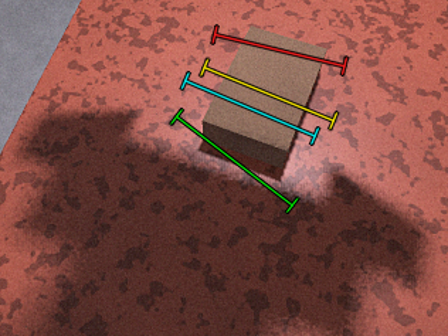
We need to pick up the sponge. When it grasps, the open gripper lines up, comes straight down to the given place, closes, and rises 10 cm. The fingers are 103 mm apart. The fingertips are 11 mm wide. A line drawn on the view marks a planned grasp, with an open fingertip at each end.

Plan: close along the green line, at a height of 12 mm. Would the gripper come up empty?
Yes
